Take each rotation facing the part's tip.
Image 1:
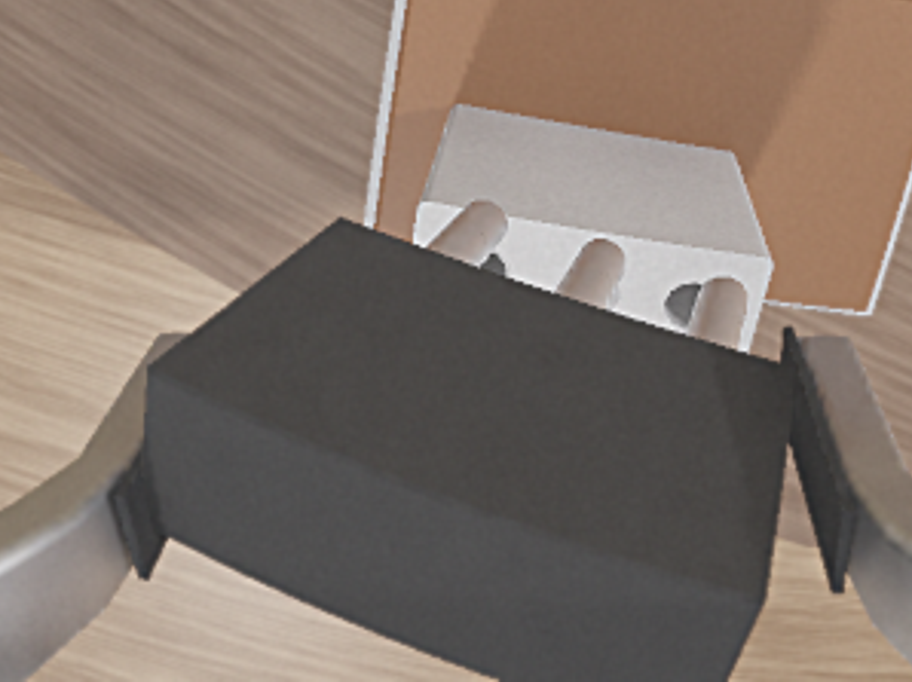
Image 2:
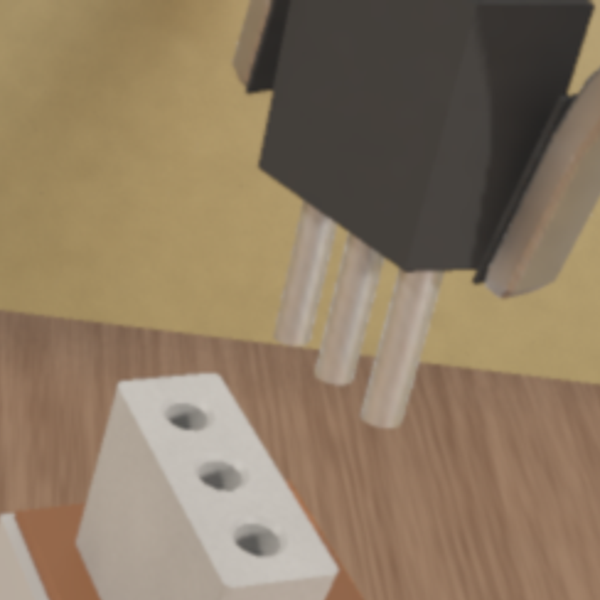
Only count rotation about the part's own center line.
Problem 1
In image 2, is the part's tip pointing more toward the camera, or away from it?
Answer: Away

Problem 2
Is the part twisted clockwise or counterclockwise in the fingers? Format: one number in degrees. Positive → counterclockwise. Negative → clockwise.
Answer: 15
